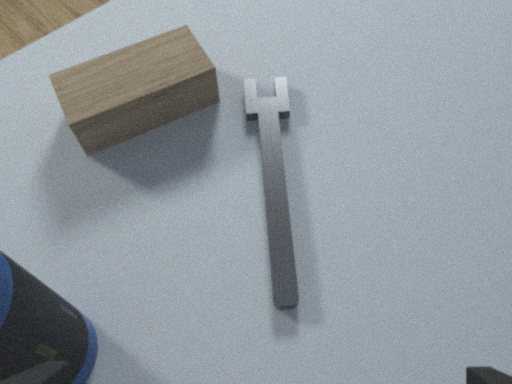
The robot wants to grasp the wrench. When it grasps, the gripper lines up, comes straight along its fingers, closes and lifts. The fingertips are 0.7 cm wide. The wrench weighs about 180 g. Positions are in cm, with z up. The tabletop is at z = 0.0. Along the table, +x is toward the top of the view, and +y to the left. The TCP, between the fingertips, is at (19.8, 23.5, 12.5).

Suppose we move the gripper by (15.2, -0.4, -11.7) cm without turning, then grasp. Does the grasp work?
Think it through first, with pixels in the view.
Open fingertips: (190, 155) and (349, 156)
Their height above the table: 0.8 cm
Way in: clear.
The fingers overlap it by 0.3 cm from their tips.
Width at the pads: 1.3 cm
Once gripped, the pads press on it about 5° from head-on.
Weight: about 180 g
Center of mass: (273, 168)
The pads can hold that.
Answer: Yes.

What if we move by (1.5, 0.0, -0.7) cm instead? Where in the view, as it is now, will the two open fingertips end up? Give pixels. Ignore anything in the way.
(90, 324) and (444, 328)
